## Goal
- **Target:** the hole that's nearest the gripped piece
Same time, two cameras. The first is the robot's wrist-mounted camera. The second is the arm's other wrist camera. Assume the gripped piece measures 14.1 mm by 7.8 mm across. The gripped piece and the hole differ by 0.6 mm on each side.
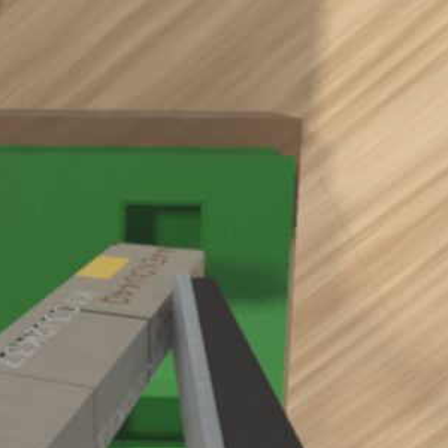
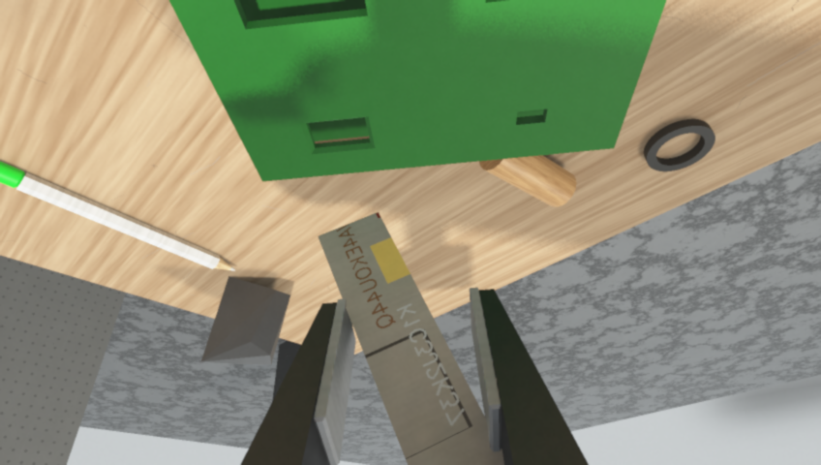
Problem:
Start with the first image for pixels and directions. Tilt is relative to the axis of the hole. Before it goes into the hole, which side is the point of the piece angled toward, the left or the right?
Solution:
It's angled toward the right.
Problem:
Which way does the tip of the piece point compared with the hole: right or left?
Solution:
Right
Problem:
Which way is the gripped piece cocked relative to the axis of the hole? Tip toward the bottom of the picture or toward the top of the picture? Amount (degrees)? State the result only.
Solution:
Up, 2°
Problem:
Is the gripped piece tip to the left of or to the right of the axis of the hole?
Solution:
Left
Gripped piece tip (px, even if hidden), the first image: (159, 269)
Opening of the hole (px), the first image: (163, 228)
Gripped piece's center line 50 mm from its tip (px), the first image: (21, 418)
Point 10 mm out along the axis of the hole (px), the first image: (169, 239)
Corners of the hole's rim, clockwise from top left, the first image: (125, 205), (202, 206), (201, 250), (125, 249)
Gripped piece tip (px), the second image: (351, 232)
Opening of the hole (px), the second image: (338, 136)
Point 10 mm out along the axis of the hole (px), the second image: (337, 163)
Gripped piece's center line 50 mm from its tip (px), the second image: (449, 449)
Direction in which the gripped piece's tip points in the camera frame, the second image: [-0.39, -0.71, 0.59]
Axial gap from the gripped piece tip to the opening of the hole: 31.5 mm
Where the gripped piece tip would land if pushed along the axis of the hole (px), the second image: (354, 135)
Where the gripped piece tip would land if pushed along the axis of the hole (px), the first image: (142, 226)
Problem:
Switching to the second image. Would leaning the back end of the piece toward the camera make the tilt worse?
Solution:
Yes
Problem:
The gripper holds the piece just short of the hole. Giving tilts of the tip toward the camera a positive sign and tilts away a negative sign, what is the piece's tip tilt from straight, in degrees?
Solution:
-7°
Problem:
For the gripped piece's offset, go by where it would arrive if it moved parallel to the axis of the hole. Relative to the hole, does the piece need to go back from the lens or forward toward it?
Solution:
Back from the lens, 0.8 mm.
